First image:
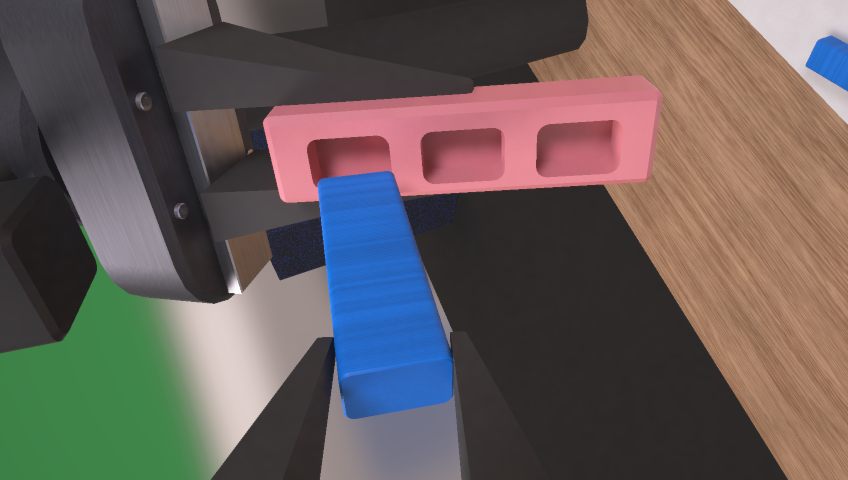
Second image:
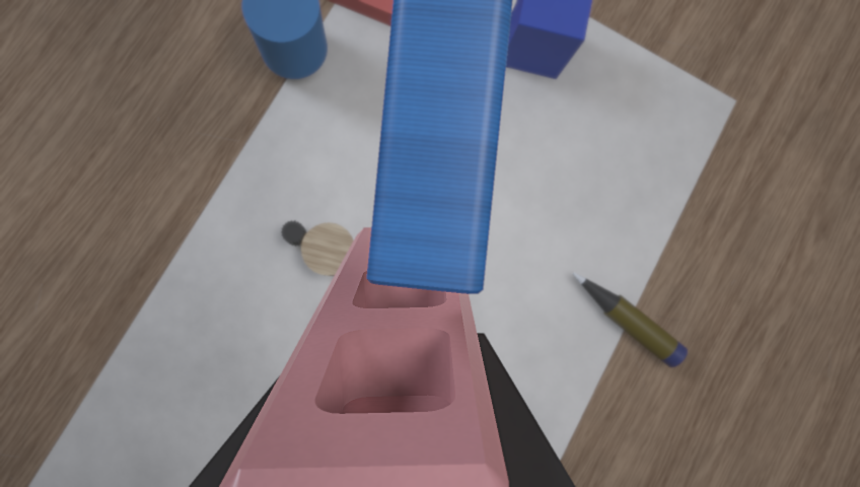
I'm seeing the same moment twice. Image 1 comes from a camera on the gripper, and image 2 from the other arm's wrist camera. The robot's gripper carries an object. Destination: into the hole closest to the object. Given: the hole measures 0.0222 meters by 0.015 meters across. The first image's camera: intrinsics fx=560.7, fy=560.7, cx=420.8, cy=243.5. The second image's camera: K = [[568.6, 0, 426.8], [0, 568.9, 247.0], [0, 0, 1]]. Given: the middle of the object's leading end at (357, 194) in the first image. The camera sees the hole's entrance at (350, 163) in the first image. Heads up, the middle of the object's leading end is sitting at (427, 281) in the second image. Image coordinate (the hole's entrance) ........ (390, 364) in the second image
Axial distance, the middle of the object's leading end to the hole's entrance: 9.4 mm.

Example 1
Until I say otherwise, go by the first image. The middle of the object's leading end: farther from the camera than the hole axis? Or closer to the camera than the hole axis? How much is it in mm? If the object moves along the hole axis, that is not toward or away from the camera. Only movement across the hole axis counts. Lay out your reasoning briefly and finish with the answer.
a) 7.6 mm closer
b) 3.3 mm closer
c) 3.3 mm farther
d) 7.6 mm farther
The first image: leading end at (357, 194), hole at (350, 163)
The second image: leading end at (427, 281), hole at (390, 364)
Let g be the gap along the axis, d the offset away from the first image's camera, and s the offset to the right in the first image
s ≈ 4.3 mm
In the first image it looks 6.8 mm out along the axis: 0.42 g + 0.91 d - 0.03 s = 6.8
In the second image it looks 9.4 mm out along the axis: 0.9 g - 0.21 d + 0.38 s = 9.4
Solving: g = 9.4 mm, d = 3.3 mm
Answer: c
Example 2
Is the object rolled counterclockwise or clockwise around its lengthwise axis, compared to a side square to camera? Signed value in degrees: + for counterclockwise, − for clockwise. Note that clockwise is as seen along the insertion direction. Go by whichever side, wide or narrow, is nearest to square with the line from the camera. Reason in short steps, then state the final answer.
Across its leading end, its midline runs from (321, 199) to (393, 190)
Square to the camera, that would run from (321, 201) to (393, 187)
So it's rolled about 5° clockwise
Answer: -5
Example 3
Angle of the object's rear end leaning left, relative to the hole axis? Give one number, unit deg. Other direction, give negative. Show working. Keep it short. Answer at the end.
Leading end at (357, 194)
50 mm back along its center line: (386, 333)
If it were straight, that would be at (324, 315)
The difference has a component of 66.0 px right
At about 5.32 px/mm, that's 66.0 / 5.32 = 12.4 mm
Its rear end leans asin(12.4 / 50) = 14° that way, so its leading end points left
Answer: -14
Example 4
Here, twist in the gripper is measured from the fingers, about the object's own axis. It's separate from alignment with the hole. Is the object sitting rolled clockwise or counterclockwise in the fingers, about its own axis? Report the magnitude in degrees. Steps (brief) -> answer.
Across its leading end, its midline runs from (321, 199) to (393, 190)
Square in the fingers, that would run from (321, 199) to (393, 189)
So it's rolled about 1° clockwise
Answer: Clockwise, 1 degree
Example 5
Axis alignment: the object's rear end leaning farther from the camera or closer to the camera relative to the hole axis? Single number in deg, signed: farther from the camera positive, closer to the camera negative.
+2
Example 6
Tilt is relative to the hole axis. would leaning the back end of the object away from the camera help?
no
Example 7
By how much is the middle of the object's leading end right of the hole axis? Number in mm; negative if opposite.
+4.3
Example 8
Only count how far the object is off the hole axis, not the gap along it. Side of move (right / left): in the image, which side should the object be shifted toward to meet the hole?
Left
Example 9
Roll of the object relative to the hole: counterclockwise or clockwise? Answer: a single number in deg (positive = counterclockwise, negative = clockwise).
-3
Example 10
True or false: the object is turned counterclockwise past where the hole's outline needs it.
False
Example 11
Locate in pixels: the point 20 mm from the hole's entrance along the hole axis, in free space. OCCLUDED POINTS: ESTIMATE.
(338, 197)
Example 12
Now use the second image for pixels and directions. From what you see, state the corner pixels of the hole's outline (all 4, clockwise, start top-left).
(341, 329), (449, 327), (457, 411), (309, 414)
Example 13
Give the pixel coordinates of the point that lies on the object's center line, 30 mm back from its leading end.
(452, 31)
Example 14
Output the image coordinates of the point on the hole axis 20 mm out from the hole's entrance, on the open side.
(382, 199)
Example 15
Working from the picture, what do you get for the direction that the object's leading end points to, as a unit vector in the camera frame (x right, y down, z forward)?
[-0.10, 0.99, 0.03]
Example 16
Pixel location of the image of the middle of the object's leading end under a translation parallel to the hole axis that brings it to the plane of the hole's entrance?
(429, 354)
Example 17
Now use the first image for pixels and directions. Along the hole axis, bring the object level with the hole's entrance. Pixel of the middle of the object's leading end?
(362, 179)
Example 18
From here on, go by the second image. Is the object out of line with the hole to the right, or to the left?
right
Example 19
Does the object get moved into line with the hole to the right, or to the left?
left
